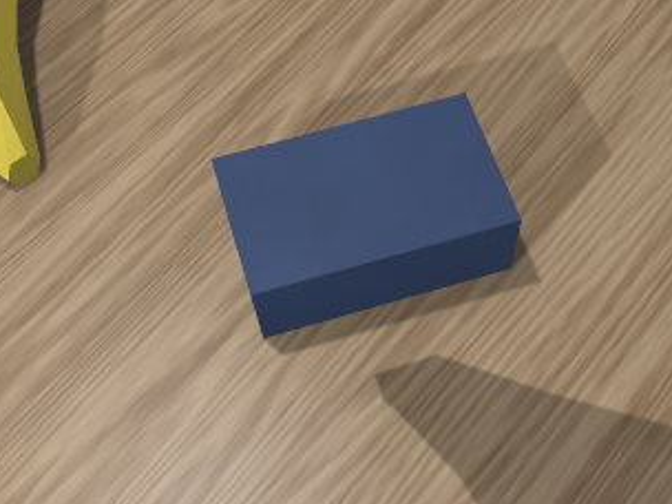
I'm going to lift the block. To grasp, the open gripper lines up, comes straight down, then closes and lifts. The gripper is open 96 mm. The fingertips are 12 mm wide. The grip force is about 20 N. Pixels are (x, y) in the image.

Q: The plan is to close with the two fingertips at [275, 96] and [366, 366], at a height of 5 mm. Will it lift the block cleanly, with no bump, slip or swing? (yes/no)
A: yes
